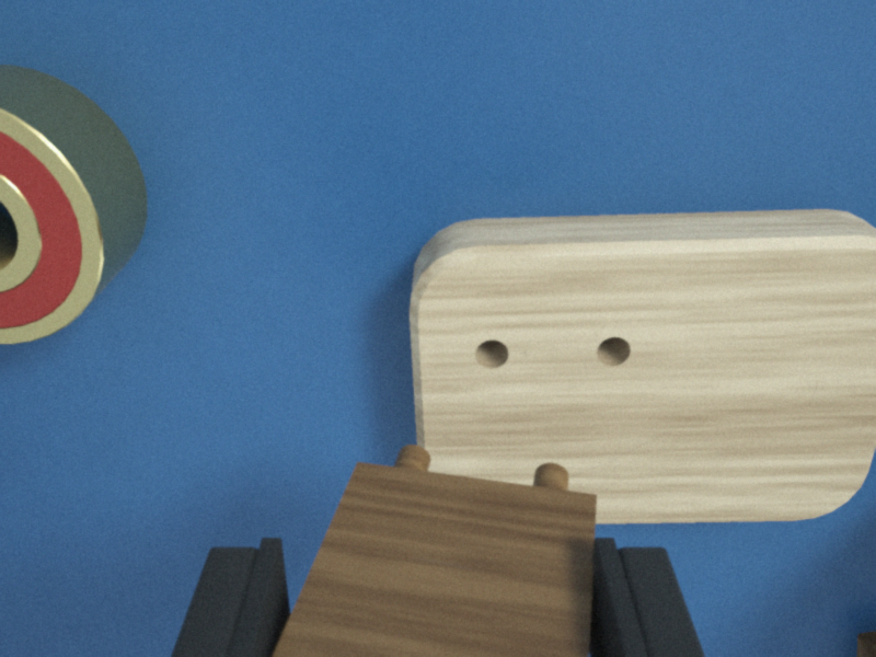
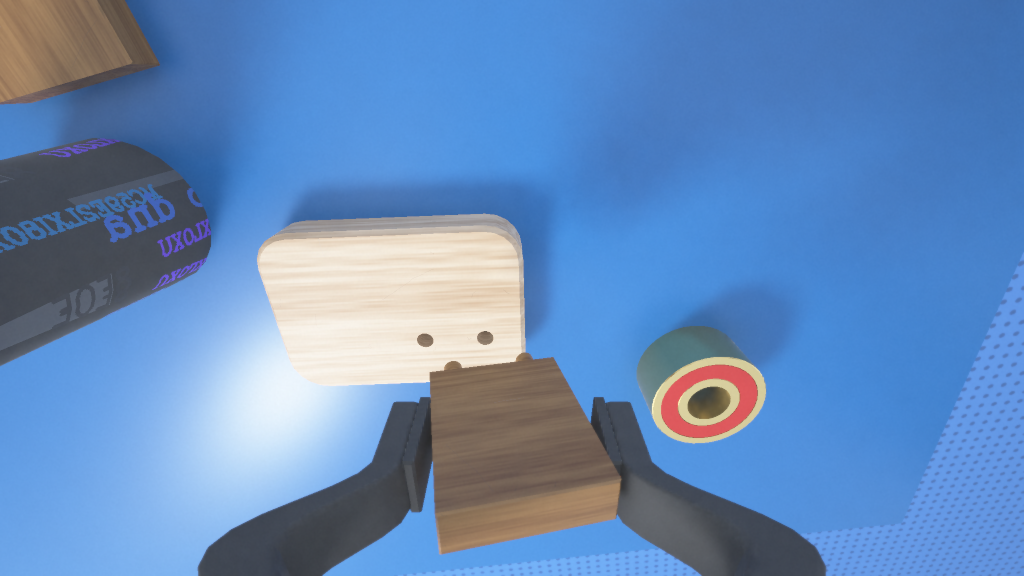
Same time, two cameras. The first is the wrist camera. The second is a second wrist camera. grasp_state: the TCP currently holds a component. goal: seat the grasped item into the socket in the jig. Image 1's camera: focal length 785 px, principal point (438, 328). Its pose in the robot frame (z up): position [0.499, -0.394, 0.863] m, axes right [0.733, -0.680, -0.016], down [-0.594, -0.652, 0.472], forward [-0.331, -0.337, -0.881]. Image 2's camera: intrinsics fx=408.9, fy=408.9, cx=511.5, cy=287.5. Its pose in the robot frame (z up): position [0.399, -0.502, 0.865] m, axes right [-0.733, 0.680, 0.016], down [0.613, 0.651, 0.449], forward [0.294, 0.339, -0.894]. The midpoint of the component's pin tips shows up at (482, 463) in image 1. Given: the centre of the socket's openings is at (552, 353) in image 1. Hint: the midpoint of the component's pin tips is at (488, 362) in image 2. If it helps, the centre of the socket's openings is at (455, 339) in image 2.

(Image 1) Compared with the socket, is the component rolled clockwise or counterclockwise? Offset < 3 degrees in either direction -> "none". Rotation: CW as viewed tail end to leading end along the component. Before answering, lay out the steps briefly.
Across its leading end, its midline runs from (400, 452) to (568, 475)
Matched to the socket, that would run from (400, 454) to (568, 472)
So it's rolled about 2° clockwise
Answer: none
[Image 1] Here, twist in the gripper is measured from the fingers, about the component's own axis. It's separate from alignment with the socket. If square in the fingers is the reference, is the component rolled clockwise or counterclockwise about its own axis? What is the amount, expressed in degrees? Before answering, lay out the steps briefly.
Across its leading end, its midline runs from (400, 452) to (568, 475)
Square in the fingers, that would run from (400, 452) to (568, 475)
So it's rolled about 0°
Answer: 0 degrees
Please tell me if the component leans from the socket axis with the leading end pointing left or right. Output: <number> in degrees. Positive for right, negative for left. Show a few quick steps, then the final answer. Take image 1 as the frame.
Leading end at (482, 463)
30 mm back along its center line: (443, 631)
If it were straight, that would be at (491, 623)
The difference has a component of 49.6 px left
At about 8.41 px/mm, that's 49.6 / 8.41 = 5.9 mm
Its tail end leans asin(5.9 / 30) = 11° that way, so its leading end points right
Answer: +11
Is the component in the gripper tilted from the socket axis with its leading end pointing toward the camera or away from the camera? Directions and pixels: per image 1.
toward
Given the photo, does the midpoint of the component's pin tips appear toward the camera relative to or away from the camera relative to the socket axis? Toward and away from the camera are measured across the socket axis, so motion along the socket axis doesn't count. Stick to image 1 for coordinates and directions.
away
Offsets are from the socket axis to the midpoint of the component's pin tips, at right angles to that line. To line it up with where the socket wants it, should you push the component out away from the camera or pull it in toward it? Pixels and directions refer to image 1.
Pull in
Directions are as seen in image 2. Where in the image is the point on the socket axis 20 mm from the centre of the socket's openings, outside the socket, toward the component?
(448, 376)
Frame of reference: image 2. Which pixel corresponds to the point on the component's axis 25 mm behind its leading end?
(504, 420)
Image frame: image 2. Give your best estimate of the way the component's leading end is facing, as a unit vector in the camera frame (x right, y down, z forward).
[-0.20, -0.38, 0.90]
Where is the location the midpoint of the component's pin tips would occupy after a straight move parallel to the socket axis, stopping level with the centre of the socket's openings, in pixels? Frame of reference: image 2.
(491, 322)
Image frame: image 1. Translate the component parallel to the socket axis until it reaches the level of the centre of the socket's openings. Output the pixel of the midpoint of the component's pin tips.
(478, 384)
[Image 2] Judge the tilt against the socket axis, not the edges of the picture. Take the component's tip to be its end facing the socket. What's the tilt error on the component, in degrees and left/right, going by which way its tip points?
10° left
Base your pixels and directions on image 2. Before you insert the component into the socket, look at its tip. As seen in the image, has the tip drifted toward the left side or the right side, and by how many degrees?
The left side, 10 degrees
